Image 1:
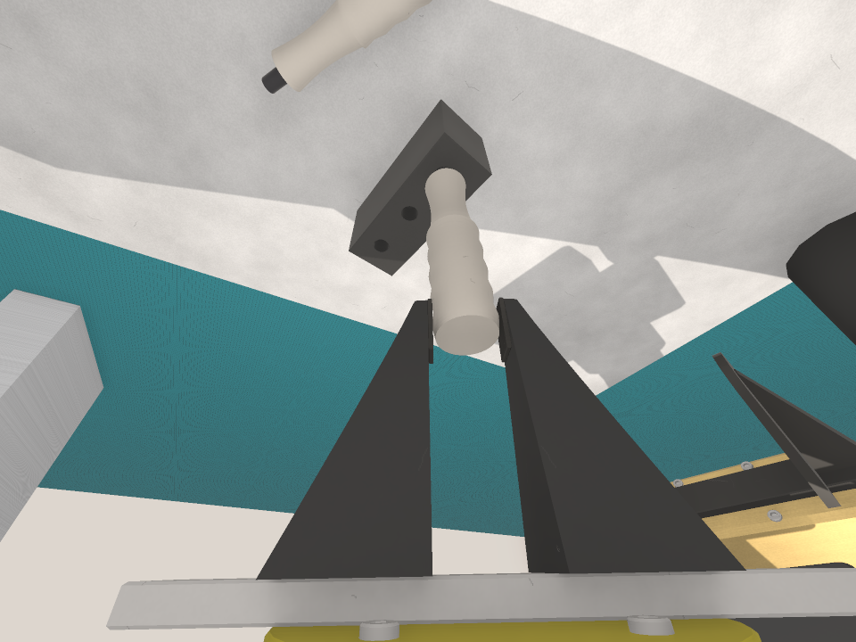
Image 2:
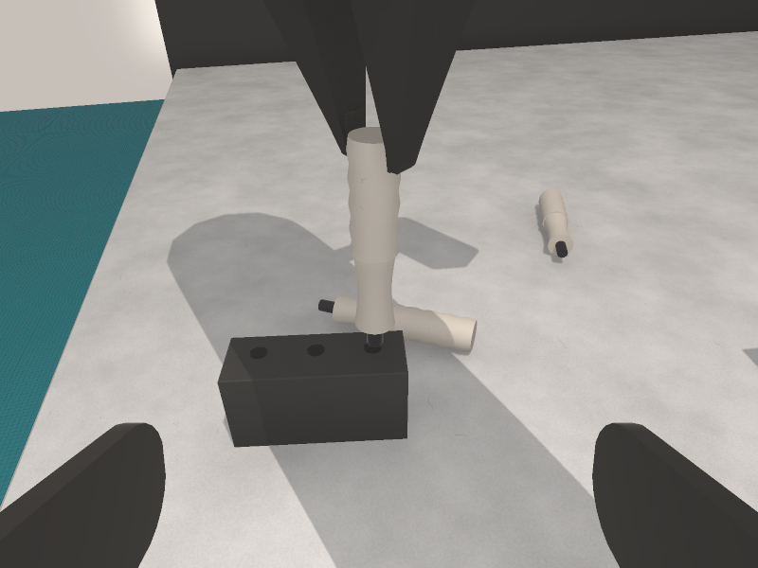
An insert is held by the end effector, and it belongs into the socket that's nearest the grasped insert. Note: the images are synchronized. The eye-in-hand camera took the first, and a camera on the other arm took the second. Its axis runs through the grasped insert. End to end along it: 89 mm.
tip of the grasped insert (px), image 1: (443, 174)
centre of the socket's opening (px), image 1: (443, 175)
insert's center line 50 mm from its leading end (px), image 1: (454, 246)
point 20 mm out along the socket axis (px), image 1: (445, 199)
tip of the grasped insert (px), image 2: (374, 342)
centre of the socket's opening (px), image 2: (372, 347)
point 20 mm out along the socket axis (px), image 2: (371, 309)
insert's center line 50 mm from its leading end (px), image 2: (374, 238)
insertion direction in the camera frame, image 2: [0.02, 0.83, 0.55]
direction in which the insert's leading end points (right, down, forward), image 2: [0.00, 0.82, 0.57]
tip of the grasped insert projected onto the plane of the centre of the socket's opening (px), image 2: (375, 345)
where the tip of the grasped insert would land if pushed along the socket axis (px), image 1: (443, 172)

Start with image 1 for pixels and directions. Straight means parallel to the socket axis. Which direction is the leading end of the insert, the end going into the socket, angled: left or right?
left

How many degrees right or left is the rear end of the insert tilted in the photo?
2° right.
